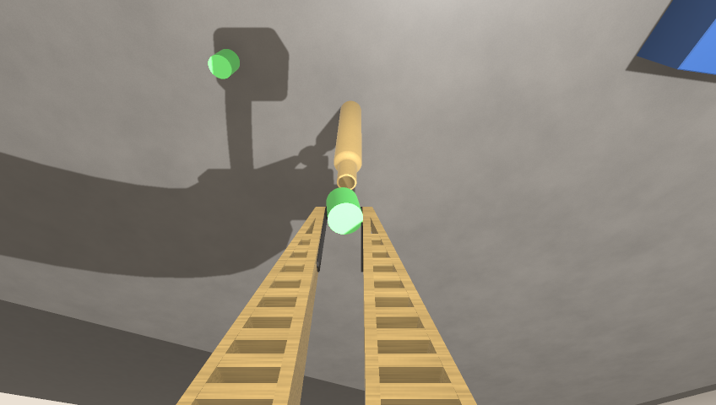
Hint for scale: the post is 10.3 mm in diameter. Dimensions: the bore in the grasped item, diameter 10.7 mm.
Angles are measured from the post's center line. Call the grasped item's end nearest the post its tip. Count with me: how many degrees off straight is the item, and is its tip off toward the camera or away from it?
15 degrees, away from the camera.
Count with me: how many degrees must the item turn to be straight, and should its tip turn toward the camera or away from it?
15 degrees, toward the camera.
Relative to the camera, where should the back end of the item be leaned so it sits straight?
Away from the camera
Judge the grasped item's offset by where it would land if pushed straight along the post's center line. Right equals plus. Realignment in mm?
2 mm
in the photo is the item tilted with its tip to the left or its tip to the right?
left
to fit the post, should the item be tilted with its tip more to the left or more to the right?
right
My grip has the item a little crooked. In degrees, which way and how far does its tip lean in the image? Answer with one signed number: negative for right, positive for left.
7°
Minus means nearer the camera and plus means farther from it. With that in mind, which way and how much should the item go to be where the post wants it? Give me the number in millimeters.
+2 mm
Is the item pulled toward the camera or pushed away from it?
pulled
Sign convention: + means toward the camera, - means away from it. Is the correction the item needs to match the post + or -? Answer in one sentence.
The correction is -.
